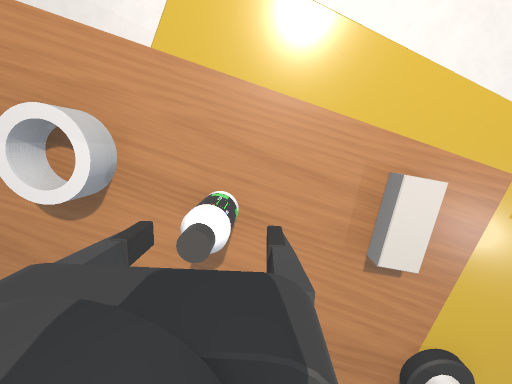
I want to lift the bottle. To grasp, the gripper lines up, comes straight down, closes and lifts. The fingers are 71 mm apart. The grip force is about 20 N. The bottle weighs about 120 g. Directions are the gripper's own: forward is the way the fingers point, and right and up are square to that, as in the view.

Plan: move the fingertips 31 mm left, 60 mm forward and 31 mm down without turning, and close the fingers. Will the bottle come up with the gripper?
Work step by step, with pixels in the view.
Open fingertips: (150, 241) and (229, 244)
Their height above the table: 98 mm
Way in: clear.
The fingers overlap it by 23 mm from their tips.
Width at the pads: 33 mm
Once gripped, the pads press on it about 20° from head-on.
Weight: about 120 g
Center of mass: (211, 220), 6 mm horizontally from the middle of where it's gripped
The pads can hold that.
Answer: Yes

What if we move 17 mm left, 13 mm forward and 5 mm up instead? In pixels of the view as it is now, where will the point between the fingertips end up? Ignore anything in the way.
(189, 220)

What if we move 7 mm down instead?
(210, 246)

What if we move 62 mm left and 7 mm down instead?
(114, 242)

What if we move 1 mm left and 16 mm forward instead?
(213, 227)

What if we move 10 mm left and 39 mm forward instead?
(208, 217)

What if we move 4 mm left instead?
(203, 235)

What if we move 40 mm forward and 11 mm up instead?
(221, 204)

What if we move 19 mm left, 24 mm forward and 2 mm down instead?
(191, 225)
